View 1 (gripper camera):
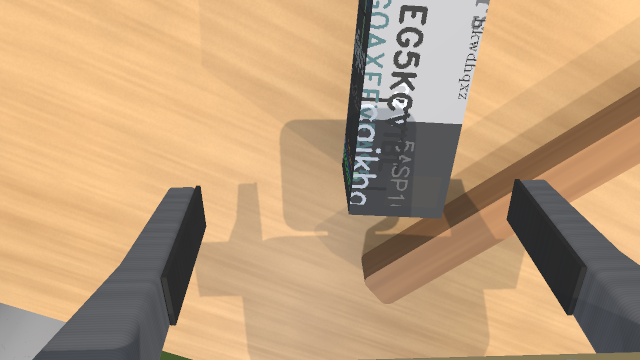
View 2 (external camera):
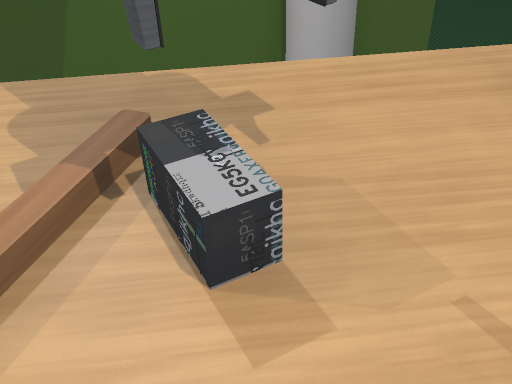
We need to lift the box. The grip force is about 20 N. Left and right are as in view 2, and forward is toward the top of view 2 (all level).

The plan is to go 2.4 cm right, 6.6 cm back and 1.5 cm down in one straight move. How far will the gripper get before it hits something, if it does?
All the way
